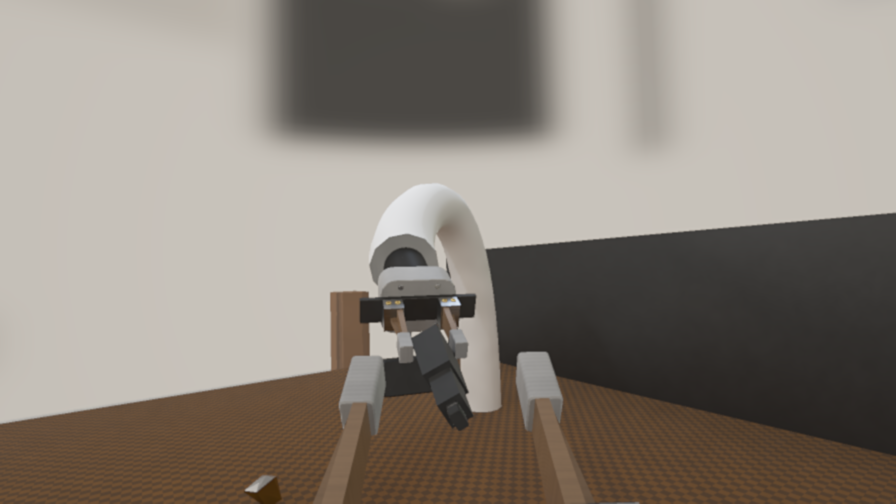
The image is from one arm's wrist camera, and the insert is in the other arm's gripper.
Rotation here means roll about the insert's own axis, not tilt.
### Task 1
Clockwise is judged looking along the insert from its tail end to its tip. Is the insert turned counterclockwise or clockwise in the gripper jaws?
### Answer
Clockwise
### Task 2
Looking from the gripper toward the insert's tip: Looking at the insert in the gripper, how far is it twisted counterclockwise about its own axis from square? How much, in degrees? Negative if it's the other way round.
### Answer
-30
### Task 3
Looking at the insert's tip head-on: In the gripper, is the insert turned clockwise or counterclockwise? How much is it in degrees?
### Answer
Counterclockwise, 30 degrees
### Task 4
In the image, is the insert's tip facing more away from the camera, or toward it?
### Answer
Toward
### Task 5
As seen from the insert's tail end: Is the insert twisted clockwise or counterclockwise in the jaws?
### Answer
Clockwise
